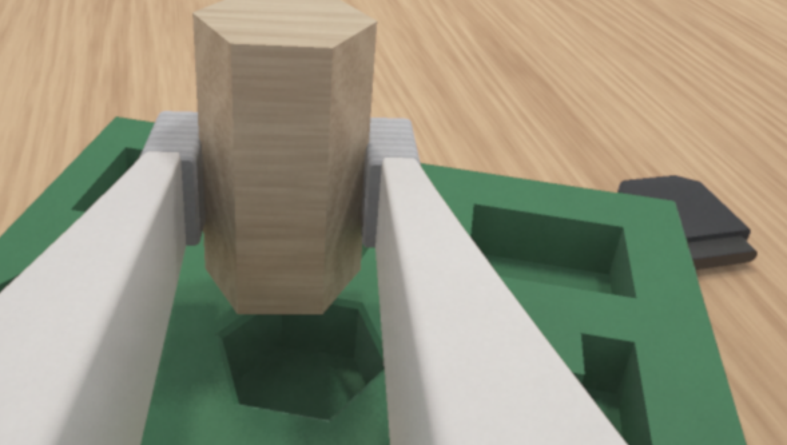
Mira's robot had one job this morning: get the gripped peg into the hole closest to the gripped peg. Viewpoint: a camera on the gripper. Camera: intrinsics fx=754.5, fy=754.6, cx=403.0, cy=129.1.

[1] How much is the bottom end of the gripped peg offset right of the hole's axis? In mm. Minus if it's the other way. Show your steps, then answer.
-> Tip at [283, 269], hole at [303, 349]
Gap along the axis ≈ 11.8 mm
Pushed straight in, it lands at [283, 316]
Its miss has a component of 21.1 px left
Scale that way ≈ 5.42 px/mm
Offset = 21.1 / 5.42 = 3.9 mm
Final answer: -3.9

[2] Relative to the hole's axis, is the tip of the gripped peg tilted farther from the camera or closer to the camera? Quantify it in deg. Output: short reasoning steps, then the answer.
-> Tip at [283, 269]
30 mm back along its center line: [285, 123]
If it were straight, that would be at [285, 128]
The difference has a component of 5.7 px farther from the camera
At about 3.14 px/mm, that's 5.7 / 3.14 = 1.8 mm
Its upper end leans asin(1.8 / 30) = 3° that way, so its tip points closer to the camera
Final answer: Closer, 3°

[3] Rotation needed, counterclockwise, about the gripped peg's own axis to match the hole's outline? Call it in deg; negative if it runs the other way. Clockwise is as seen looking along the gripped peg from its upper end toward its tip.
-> -13

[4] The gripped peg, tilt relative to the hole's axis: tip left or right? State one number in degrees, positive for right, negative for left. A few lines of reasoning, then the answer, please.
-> Tip at [283, 269]
30 mm back along its center line: [285, 123]
If it were straight, that would be at [285, 128]
The difference has a component of 0.7 px left
At about 6.18 px/mm, that's 0.7 / 6.18 = 0.1 mm
Its upper end leans asin(0.1 / 30) = 0° that way
Final answer: 0

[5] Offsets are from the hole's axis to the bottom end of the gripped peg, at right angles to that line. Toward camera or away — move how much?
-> 8.3 mm toward the camera.

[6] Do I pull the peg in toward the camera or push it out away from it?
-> Pull it in toward the camera, 8.3 mm.
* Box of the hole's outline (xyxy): [223, 294, 382, 414]
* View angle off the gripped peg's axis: 52°
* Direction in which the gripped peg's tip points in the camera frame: [-0.08, 0.89, 0.46]
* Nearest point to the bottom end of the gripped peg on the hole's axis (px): [305, 301]
